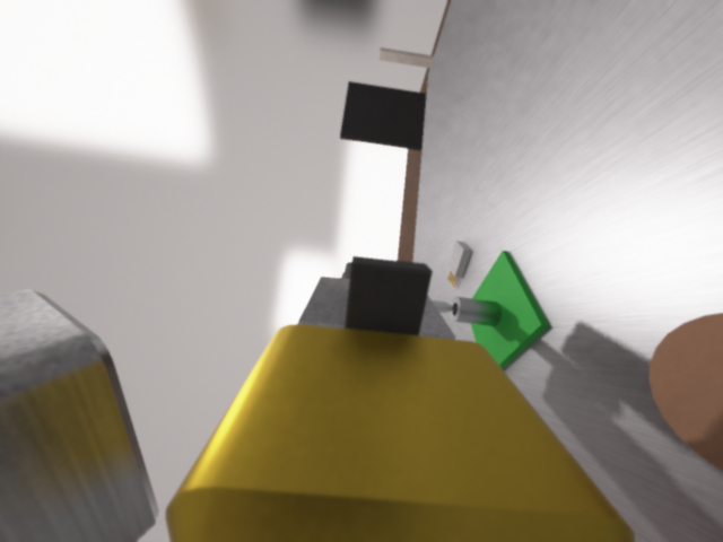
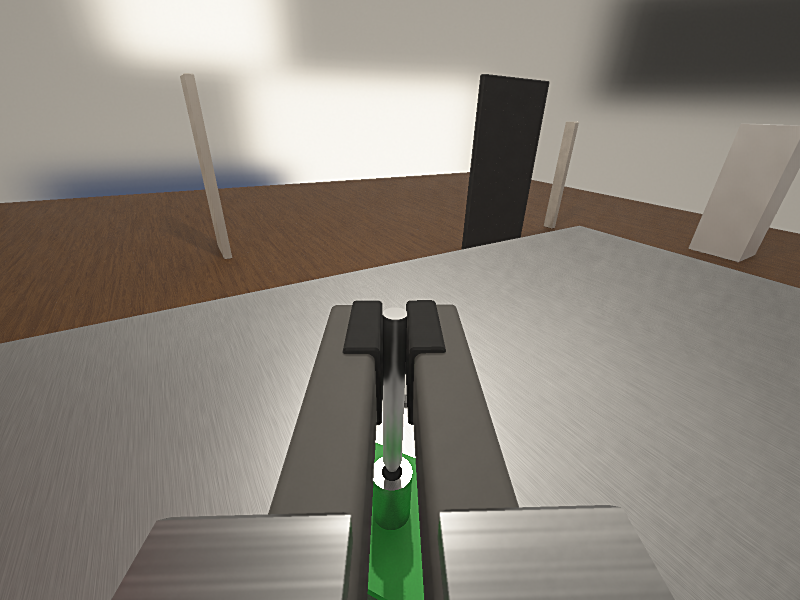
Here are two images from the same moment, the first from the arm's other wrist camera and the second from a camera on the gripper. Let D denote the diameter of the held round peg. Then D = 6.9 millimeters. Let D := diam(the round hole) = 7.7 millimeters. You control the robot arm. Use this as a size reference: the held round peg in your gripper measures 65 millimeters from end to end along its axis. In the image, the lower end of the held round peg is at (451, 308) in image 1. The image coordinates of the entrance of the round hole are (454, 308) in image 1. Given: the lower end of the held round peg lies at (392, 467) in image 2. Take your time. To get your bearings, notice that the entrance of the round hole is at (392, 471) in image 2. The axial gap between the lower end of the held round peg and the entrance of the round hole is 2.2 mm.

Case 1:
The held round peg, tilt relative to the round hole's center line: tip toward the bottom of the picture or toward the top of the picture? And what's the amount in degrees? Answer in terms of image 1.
0°
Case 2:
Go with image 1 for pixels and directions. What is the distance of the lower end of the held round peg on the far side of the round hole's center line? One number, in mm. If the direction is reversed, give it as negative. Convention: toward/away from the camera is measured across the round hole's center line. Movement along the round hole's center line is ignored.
0.2
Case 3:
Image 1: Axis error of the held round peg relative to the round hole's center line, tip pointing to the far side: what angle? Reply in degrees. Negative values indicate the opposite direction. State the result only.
0
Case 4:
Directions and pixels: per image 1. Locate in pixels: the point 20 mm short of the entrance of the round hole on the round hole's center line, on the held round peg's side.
(421, 304)
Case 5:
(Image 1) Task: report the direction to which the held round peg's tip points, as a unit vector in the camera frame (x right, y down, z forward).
[0.99, 0.13, 0.03]
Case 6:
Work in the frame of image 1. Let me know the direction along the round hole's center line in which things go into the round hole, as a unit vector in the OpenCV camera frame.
[0.99, 0.13, 0.03]
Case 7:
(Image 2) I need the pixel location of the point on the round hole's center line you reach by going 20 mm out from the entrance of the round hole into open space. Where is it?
(392, 432)
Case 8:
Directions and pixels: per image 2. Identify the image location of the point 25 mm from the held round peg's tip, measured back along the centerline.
(393, 417)
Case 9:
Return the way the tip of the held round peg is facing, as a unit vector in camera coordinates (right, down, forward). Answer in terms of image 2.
[-0.03, 0.88, 0.47]
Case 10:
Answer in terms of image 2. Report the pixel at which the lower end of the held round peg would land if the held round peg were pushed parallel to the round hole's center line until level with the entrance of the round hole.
(392, 471)
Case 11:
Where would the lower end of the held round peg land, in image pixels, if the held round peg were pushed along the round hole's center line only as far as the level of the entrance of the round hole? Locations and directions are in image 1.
(454, 308)
